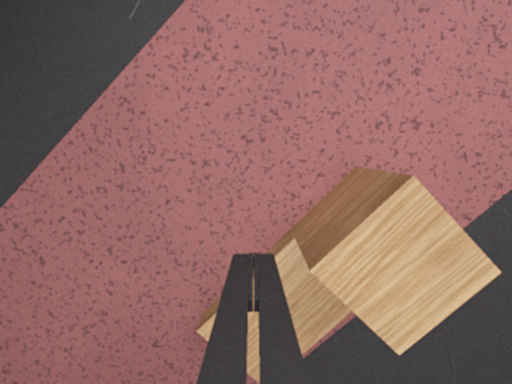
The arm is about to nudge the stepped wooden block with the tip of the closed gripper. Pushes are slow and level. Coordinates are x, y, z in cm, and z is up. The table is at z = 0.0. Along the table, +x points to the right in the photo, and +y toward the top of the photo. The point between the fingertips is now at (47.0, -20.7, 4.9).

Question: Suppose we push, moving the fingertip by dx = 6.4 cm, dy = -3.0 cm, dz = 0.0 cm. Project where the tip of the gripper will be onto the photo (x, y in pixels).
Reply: (393, 318)

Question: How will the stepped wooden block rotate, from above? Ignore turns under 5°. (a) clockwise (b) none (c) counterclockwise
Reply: b

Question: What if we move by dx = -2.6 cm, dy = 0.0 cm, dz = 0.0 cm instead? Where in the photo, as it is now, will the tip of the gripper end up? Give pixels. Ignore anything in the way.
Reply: (192, 258)

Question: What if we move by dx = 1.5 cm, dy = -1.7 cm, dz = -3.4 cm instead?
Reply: (279, 259)

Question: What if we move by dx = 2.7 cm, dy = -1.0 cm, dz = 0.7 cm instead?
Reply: (319, 288)
